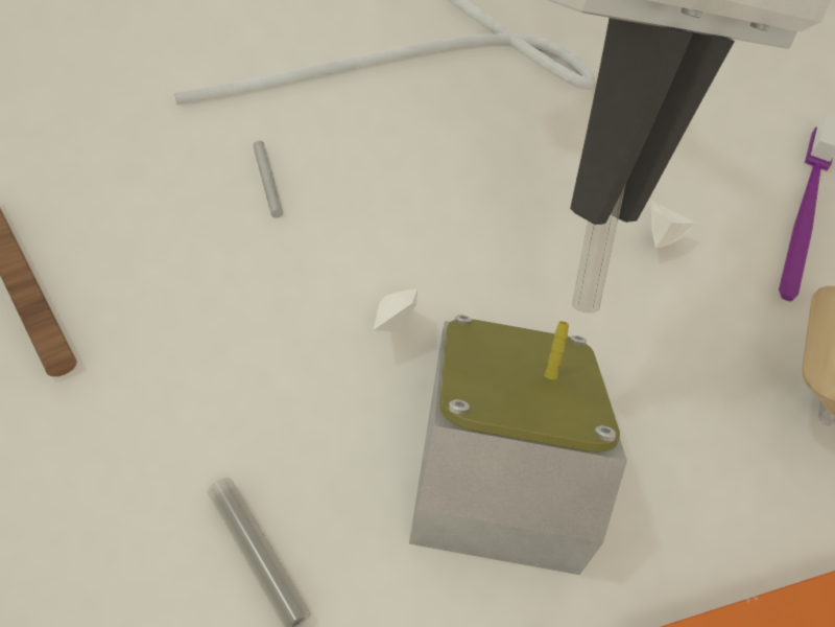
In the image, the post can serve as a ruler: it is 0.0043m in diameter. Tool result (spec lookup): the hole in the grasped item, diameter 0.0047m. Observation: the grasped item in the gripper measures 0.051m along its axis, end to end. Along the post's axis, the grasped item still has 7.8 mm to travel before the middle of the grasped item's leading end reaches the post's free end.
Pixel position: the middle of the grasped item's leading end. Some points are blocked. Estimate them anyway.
x=585, y=306
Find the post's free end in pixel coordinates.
x=563, y=323
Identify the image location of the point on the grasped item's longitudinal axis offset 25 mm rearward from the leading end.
x=600, y=233
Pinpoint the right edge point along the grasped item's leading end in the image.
x=599, y=309
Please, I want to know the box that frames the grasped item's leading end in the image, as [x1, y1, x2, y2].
[571, 300, 599, 313]
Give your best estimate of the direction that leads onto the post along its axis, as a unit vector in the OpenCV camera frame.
[-0.16, 0.92, 0.35]
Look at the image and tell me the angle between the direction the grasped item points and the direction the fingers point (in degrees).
9°
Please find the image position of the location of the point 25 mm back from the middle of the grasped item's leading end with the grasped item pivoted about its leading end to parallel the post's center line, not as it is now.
x=604, y=231
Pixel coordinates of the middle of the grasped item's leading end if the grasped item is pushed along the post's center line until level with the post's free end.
x=579, y=329
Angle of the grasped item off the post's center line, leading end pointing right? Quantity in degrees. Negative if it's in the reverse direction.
3
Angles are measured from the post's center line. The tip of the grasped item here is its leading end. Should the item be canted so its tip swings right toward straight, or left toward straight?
Left
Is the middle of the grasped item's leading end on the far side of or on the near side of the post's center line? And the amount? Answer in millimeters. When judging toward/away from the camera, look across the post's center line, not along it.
near side, 2.6 mm
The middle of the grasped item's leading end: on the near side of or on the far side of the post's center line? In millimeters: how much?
near side, 2.6 mm
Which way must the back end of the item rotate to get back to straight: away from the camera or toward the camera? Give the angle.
Away from the camera, 8°
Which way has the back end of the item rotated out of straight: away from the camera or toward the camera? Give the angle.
Toward the camera, 8°
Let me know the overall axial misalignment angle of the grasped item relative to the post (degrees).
9°
